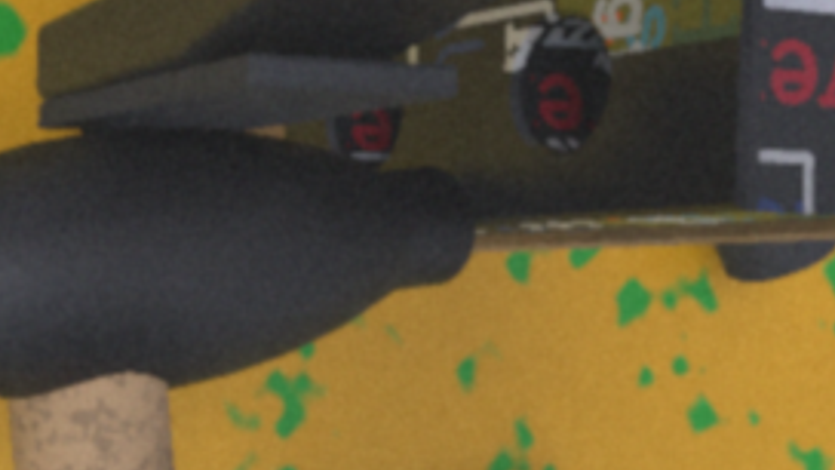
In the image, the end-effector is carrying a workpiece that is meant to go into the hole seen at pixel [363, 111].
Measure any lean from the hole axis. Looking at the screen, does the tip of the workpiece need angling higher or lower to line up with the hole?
Lower
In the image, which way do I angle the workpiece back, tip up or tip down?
Tip down
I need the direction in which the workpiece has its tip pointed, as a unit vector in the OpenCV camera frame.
[0.88, -0.13, 0.45]
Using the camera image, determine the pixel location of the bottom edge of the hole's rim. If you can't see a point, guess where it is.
[359, 170]
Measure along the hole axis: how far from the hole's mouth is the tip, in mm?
1 mm
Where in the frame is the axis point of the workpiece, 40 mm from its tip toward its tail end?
[64, 269]
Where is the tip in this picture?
[436, 225]
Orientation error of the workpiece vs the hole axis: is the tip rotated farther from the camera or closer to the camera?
farther
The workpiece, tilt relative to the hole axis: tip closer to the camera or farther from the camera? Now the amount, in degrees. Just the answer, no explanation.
farther, 4 degrees
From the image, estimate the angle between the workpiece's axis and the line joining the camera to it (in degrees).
49 degrees
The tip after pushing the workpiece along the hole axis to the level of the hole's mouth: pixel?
[443, 225]
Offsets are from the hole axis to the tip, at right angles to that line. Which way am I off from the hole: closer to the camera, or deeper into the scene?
Closer to the camera.
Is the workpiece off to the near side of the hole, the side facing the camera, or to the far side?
near
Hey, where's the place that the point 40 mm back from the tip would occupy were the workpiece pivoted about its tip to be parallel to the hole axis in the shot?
[48, 212]
